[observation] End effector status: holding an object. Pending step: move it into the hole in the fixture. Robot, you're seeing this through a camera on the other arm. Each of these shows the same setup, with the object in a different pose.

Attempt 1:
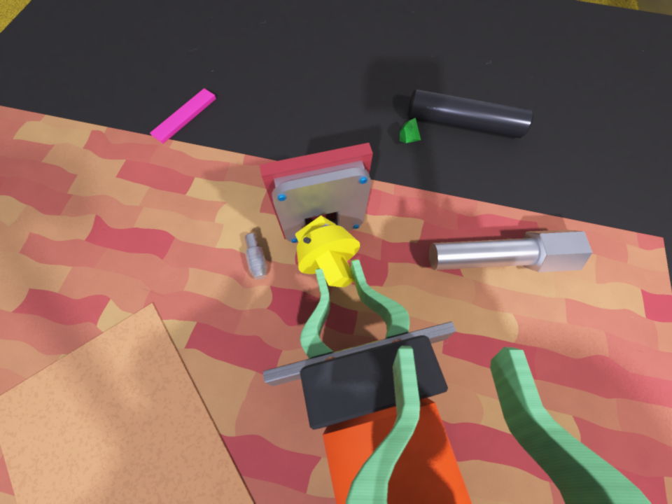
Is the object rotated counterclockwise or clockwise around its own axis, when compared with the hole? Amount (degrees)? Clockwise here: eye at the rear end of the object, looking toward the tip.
26° counterclockwise
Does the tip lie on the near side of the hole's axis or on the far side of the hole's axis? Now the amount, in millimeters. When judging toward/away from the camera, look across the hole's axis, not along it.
6 mm to the near side
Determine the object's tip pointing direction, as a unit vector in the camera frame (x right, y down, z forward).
[-0.45, -0.84, 0.32]
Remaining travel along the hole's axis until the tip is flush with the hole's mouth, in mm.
5 mm

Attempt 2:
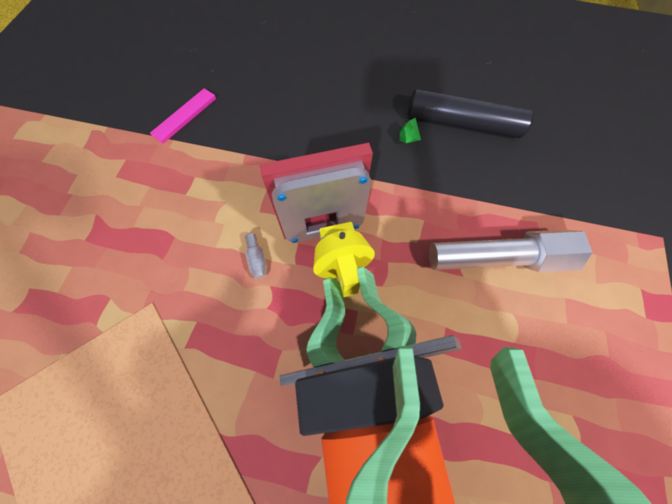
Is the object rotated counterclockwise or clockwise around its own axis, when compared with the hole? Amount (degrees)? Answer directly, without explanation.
1° clockwise
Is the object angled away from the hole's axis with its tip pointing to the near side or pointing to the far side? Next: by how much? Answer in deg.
2° to the far side
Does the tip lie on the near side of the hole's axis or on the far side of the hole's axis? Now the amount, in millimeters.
1 mm to the near side
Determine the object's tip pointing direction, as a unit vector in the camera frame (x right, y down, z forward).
[-0.25, -0.89, 0.38]
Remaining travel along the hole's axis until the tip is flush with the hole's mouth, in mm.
9 mm

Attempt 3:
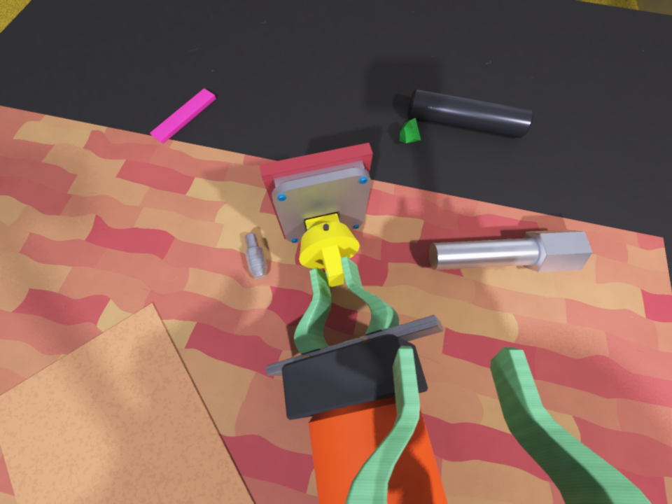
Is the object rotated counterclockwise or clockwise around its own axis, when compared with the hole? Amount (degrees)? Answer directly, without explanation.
0°
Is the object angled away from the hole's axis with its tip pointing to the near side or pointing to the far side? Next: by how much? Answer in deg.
0°
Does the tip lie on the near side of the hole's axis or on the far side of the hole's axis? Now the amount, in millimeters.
0 mm
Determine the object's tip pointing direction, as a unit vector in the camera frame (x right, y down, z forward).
[-0.24, -0.90, 0.35]
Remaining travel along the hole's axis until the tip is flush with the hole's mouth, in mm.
0 mm

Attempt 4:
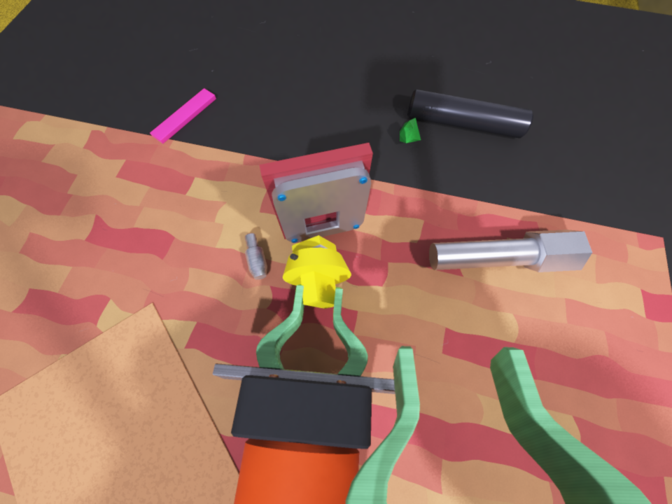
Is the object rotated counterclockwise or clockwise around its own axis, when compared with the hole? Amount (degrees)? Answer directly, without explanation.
30° counterclockwise
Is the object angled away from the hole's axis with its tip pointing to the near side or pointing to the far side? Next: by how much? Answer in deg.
0°
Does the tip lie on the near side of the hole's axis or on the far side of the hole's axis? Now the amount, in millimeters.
2 mm to the far side
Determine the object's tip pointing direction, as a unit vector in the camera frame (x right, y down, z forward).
[-0.14, -0.92, 0.36]
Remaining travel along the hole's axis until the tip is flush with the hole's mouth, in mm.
13 mm

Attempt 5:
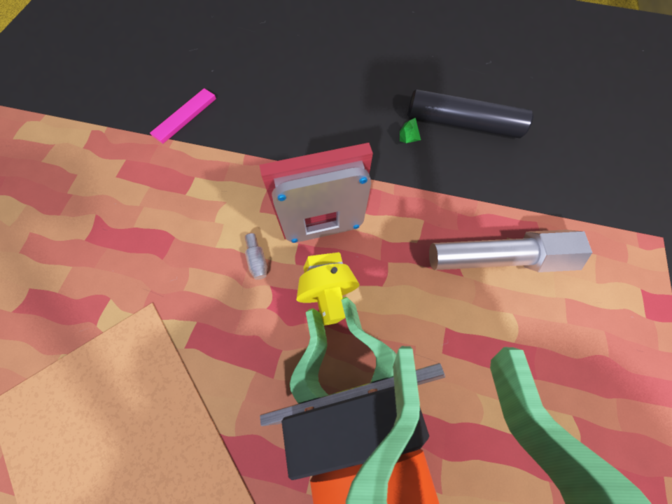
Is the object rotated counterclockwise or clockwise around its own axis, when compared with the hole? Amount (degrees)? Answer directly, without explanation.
12° clockwise
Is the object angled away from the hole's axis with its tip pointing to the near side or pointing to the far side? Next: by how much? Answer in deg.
3° to the near side
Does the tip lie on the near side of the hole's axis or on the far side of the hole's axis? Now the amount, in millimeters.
3 mm to the far side
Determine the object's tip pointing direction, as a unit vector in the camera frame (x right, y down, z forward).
[-0.21, -0.93, 0.30]
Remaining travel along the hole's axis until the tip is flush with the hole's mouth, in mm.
25 mm

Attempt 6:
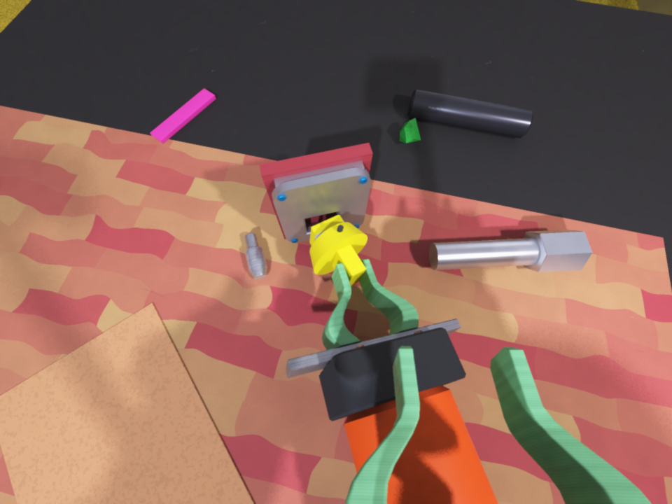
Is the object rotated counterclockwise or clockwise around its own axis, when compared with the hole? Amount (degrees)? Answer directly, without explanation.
8° clockwise
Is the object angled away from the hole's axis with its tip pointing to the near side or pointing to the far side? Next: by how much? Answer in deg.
2° to the near side
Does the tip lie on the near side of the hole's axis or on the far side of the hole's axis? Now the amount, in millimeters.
0 mm
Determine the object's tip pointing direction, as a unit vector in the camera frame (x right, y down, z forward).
[-0.51, -0.81, 0.29]
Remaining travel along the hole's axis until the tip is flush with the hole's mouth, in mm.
4 mm

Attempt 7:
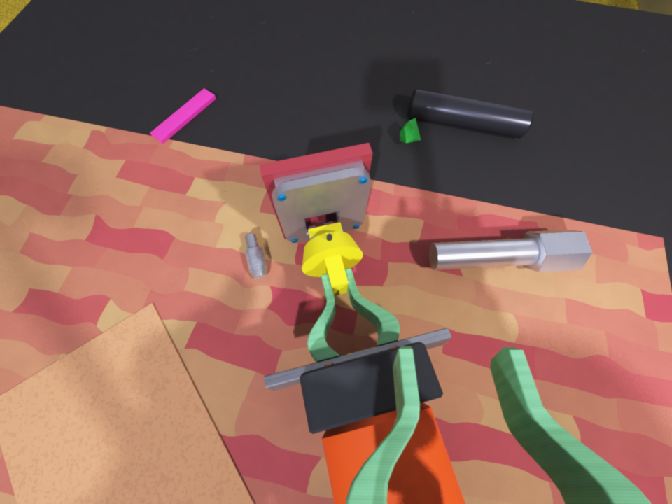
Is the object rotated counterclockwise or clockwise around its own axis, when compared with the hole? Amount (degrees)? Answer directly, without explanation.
0°
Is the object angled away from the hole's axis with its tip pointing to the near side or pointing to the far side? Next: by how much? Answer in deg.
0°
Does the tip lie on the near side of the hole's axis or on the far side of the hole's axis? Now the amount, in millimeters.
0 mm
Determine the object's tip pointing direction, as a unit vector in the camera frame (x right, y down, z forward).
[-0.24, -0.90, 0.35]
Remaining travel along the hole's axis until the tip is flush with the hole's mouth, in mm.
7 mm

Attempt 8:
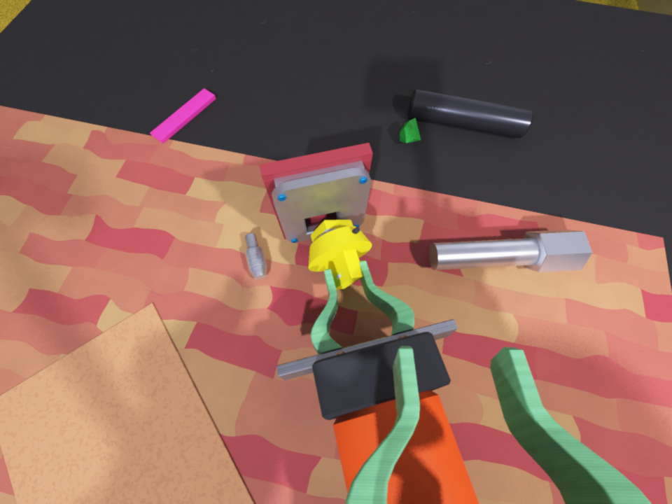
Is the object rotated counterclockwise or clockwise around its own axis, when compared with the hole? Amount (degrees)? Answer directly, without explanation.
28° clockwise
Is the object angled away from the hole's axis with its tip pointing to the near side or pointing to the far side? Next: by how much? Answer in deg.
3° to the near side
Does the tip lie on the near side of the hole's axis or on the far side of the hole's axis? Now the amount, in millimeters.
3 mm to the far side
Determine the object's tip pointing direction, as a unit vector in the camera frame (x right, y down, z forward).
[-0.28, -0.92, 0.29]
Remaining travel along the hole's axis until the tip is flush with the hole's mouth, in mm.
3 mm
